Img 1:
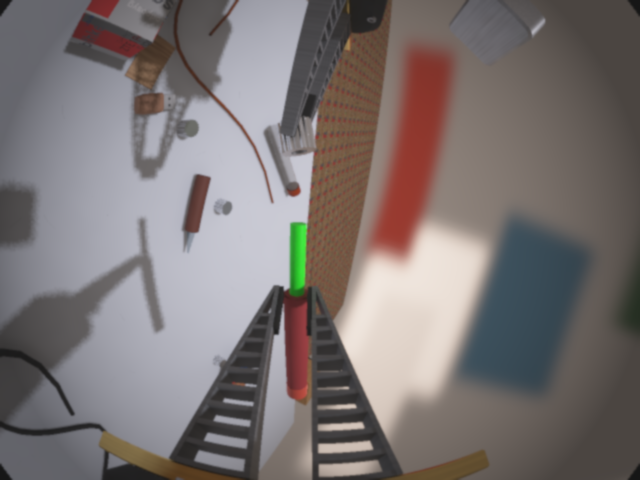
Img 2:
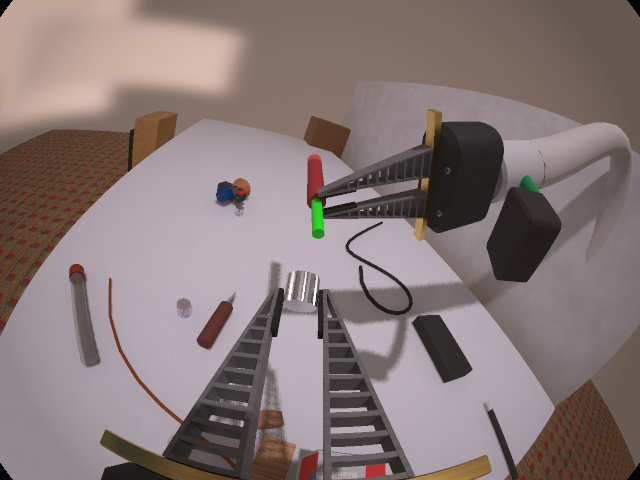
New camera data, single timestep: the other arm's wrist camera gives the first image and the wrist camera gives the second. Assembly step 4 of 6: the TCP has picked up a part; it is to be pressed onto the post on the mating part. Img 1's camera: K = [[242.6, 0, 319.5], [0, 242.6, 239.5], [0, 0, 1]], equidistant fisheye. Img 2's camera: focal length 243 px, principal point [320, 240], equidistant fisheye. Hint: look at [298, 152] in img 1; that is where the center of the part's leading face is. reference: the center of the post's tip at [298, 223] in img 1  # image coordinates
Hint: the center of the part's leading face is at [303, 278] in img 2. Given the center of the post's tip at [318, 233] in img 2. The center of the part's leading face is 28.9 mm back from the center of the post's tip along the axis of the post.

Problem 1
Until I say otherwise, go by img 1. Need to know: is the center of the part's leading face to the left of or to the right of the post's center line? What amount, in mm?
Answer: Left, 0.9 mm

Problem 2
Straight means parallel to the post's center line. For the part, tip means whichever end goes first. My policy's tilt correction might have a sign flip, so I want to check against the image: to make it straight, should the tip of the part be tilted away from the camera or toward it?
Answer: The tip should be tilted away from the camera.

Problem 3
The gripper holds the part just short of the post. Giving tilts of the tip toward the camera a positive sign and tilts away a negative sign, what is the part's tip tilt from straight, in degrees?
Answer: +10.4°

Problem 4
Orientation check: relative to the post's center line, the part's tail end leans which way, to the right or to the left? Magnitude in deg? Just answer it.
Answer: Left, 12.0°

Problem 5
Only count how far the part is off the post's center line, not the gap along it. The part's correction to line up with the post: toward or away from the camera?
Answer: Toward
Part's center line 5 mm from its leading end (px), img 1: [296, 141]
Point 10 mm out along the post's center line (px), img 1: [299, 199]
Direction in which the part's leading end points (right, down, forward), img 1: [0.17, 0.98, 0.14]
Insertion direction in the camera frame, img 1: [-0.05, 0.95, 0.30]
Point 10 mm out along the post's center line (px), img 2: [319, 246]
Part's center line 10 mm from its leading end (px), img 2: [300, 299]
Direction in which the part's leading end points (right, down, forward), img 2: [0.10, -0.80, 0.59]
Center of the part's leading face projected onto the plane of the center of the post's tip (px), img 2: [304, 237]
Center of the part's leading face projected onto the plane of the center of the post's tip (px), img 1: [296, 219]
